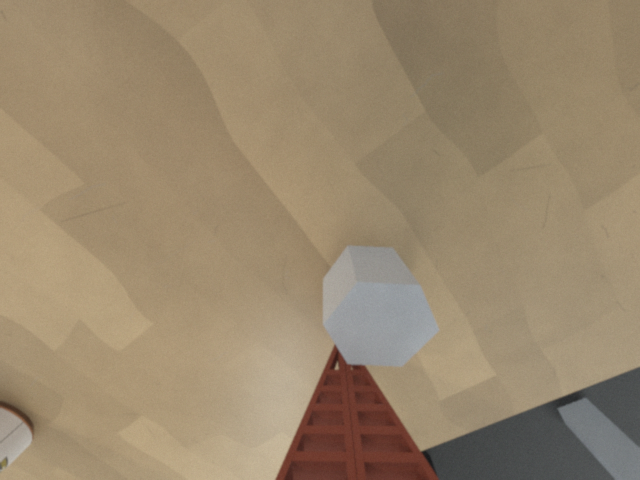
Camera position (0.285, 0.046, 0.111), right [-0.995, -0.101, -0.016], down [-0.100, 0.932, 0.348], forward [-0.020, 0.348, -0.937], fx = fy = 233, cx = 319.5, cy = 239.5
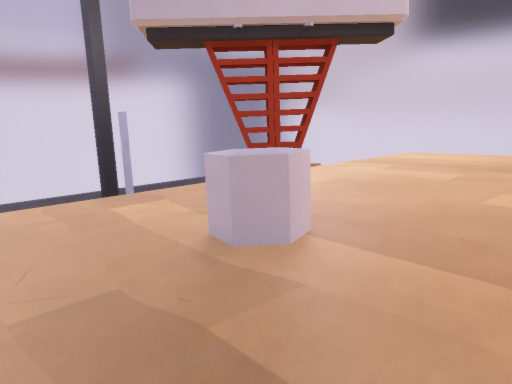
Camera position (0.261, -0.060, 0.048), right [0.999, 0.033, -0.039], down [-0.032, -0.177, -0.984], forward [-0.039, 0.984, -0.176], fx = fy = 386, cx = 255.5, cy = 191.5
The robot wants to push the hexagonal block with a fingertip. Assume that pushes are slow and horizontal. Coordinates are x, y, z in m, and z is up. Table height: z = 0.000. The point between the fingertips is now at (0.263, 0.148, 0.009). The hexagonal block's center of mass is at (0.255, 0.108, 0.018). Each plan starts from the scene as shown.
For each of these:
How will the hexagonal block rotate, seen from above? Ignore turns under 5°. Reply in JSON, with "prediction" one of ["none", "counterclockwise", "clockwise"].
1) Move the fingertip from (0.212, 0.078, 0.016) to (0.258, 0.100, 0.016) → {"prediction": "counterclockwise"}
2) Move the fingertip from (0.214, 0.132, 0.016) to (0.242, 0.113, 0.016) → {"prediction": "none"}
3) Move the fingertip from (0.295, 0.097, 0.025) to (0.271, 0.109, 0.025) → {"prediction": "counterclockwise"}
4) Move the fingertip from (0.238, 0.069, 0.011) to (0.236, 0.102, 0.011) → {"prediction": "clockwise"}
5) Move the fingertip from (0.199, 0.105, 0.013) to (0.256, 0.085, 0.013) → {"prediction": "counterclockwise"}
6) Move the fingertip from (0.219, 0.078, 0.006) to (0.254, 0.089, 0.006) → {"prediction": "counterclockwise"}
